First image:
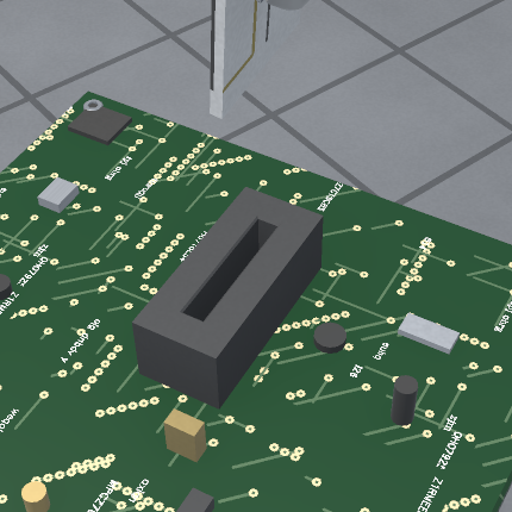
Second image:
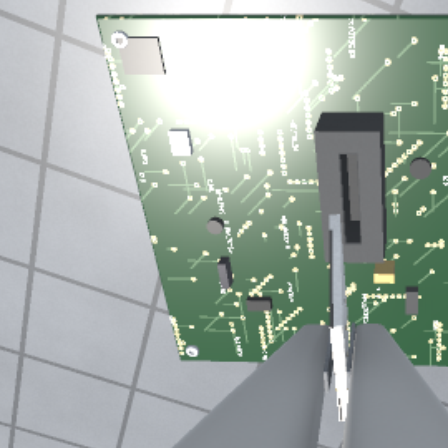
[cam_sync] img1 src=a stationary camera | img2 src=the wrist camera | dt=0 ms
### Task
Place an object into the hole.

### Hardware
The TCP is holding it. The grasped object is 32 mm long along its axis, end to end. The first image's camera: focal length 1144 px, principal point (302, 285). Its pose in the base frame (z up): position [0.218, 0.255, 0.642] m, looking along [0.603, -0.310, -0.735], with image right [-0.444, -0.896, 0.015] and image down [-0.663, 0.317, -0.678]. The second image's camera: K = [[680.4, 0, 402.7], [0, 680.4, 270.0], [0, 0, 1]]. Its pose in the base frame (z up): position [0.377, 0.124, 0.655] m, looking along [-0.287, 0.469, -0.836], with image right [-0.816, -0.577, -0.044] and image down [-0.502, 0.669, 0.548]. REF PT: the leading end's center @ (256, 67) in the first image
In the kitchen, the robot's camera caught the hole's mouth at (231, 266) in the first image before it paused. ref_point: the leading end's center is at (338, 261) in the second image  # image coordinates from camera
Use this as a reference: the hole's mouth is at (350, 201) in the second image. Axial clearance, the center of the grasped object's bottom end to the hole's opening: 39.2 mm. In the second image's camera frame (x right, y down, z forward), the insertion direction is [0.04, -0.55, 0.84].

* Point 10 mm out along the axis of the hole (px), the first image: (230, 225)

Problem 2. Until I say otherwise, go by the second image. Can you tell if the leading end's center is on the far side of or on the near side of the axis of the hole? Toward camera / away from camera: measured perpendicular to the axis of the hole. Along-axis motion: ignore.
Near side
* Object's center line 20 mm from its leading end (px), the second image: (340, 328)
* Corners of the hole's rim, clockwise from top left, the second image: (340, 154), (356, 154), (360, 243), (345, 243)

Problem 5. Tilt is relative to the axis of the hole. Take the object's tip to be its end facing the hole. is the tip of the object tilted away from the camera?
no

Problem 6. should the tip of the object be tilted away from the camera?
yes
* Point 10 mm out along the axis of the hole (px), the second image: (346, 219)
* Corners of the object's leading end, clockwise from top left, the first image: (287, 18), (299, 23), (222, 120), (209, 114)

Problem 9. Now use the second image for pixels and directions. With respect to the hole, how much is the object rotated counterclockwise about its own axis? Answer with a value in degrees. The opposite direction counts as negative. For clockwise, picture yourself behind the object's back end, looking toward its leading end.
0.0

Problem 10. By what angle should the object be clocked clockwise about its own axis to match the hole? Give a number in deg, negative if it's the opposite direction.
0.0
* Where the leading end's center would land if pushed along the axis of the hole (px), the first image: (259, 248)
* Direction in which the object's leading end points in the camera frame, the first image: [-0.08, 0.55, 0.83]
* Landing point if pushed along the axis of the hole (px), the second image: (357, 179)
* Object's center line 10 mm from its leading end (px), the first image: (259, 18)

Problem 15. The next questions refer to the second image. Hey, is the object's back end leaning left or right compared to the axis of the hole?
Right

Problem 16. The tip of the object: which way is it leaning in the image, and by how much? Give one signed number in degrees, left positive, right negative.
8.7°

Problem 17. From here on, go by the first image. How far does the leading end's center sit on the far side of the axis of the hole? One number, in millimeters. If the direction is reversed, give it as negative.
4.3

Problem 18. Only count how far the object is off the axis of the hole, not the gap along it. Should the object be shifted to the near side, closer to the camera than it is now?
Yes
